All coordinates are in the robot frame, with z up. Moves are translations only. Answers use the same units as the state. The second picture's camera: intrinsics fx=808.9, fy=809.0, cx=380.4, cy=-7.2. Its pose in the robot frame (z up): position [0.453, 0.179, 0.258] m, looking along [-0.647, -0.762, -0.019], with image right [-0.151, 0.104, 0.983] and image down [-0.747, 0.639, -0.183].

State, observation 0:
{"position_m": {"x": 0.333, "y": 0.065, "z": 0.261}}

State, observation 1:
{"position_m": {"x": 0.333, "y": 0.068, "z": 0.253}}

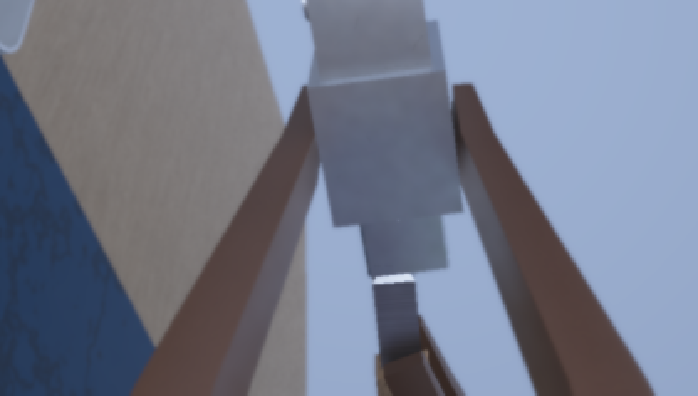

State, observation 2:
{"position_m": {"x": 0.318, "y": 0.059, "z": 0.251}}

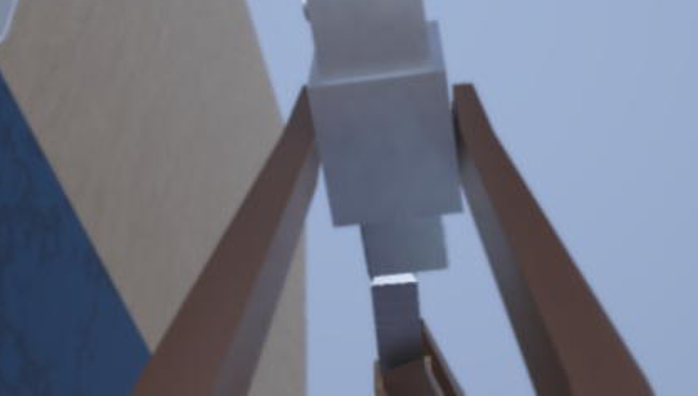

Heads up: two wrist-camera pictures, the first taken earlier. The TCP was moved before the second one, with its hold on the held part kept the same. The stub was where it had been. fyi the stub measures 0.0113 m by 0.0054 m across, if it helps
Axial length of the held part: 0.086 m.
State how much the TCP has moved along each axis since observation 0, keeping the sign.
{"x": -0.015, "y": -0.006, "z": -0.010}
